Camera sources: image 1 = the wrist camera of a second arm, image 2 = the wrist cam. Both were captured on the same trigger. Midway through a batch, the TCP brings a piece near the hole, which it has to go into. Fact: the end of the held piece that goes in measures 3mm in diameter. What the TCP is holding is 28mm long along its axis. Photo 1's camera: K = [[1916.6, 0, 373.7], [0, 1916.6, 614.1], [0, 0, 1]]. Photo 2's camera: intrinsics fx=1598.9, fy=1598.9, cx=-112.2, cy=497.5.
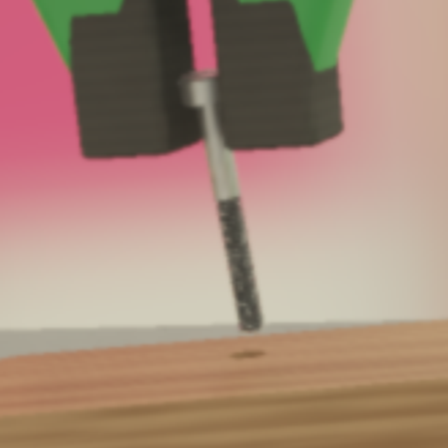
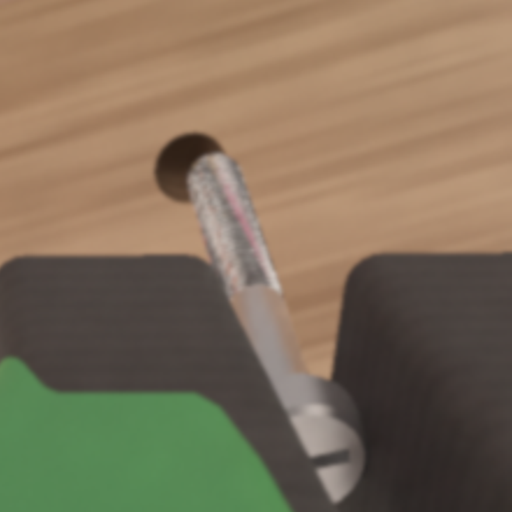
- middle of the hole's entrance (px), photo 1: (246, 354)
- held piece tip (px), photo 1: (252, 329)
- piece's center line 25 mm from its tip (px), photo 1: (209, 98)
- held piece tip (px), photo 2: (214, 177)
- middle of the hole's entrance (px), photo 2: (190, 168)
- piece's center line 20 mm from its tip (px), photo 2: (272, 369)
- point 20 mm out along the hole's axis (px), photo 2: (268, 296)
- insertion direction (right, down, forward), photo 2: [-0.01, -0.48, 0.88]
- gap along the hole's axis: 3 mm
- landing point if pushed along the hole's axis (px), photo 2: (205, 163)
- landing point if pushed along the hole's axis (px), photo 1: (254, 353)
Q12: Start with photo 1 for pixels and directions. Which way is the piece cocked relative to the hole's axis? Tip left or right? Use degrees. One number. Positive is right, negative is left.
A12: 5
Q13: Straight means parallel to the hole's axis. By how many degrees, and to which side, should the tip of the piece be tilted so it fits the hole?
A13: 5° to the left
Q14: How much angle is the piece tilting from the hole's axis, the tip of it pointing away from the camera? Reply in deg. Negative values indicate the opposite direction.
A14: 7
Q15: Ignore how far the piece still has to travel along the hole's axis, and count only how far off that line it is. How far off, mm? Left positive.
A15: -1 mm
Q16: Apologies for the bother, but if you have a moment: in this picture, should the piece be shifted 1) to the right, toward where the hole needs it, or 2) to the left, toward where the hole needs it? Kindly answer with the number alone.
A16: 2
